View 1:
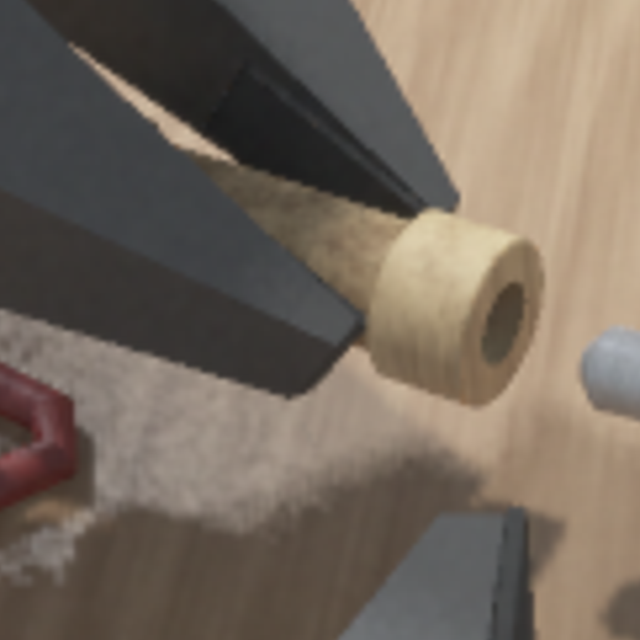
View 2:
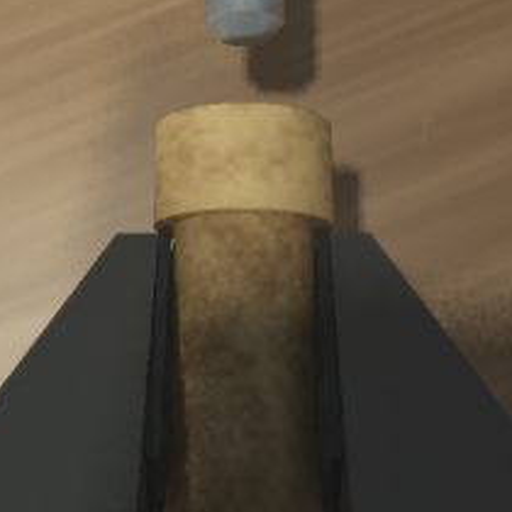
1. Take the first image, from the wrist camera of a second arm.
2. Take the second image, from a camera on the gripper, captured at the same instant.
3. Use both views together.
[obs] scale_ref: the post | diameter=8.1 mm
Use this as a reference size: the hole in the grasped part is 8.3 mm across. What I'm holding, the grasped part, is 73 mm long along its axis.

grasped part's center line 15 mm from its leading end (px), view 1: (367, 279)
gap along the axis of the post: 0.0089 m
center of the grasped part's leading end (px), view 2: (243, 125)
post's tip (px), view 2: (243, 40)
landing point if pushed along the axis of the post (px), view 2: (243, 34)
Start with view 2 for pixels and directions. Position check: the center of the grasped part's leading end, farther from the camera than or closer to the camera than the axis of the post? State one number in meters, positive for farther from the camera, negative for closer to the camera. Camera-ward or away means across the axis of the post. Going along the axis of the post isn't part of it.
-0.0023
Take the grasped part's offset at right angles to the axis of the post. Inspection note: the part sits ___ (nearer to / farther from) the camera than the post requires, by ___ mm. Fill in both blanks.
Nearer to, 2.3 mm
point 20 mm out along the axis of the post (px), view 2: (243, 246)
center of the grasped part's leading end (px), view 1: (503, 323)
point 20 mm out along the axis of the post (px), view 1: (407, 315)
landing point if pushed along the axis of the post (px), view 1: (586, 345)
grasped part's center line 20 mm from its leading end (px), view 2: (243, 339)
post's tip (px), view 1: (589, 363)
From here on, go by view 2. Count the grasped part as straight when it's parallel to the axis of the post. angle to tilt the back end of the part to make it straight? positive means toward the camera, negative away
-5°
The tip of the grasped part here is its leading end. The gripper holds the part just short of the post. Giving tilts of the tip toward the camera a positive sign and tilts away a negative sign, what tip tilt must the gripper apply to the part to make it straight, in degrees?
+5°
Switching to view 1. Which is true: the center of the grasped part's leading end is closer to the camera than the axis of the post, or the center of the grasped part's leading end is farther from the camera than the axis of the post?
closer
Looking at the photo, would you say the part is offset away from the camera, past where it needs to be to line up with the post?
No
